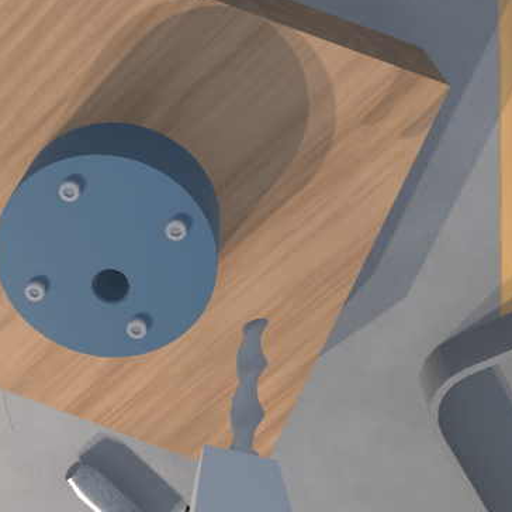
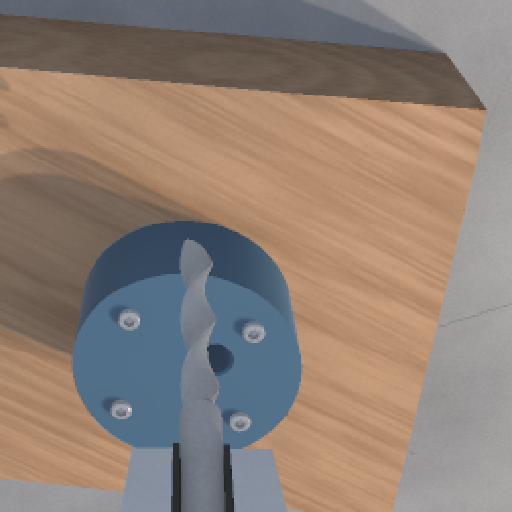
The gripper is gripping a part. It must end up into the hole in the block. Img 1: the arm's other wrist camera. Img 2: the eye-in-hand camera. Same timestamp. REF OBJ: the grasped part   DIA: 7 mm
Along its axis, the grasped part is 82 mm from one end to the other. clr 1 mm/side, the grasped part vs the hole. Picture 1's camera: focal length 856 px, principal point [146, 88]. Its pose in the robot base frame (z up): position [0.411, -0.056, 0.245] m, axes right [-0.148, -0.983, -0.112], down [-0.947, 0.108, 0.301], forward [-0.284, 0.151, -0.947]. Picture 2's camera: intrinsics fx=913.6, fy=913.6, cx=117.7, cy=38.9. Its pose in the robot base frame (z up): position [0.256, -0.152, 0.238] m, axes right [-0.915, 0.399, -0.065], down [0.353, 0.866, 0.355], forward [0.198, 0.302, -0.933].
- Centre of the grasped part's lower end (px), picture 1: [255, 325]
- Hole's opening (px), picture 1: [111, 286]
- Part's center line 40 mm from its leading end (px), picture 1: [245, 439]
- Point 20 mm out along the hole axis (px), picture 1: [97, 332]
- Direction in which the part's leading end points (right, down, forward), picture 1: [0.17, -0.29, 0.94]
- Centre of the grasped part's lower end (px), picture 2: [196, 250]
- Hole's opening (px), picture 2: [213, 359]
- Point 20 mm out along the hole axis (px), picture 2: [216, 422]
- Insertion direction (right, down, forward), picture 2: [0.07, -0.35, 0.93]
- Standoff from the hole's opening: 7.0 mm
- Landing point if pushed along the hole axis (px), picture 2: [195, 232]
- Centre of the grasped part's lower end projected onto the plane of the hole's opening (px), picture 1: [255, 309]
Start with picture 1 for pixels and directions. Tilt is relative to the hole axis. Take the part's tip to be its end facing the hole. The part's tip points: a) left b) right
b
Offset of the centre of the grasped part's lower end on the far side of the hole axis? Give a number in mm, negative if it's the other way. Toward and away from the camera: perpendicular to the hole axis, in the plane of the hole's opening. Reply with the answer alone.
0.3
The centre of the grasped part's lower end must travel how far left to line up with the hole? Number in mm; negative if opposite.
35.8
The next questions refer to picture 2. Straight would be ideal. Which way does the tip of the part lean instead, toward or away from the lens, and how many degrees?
Toward the lens, 3°
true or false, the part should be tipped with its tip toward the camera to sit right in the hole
false
